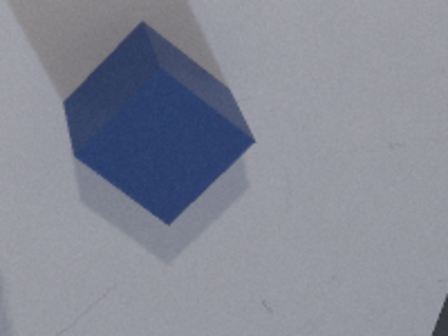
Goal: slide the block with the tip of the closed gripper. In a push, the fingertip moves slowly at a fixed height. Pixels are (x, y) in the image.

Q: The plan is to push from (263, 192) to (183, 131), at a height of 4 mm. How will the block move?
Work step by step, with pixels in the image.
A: In the image, it goes mostly left.
The center of mass is at (155, 121). Projected to the push's height, it's at (150, 107).
The push's line passes through the center of mass.
Pushing left, through the center of mass, slides it with almost no turn.
Answer: It slides along with almost no turn.
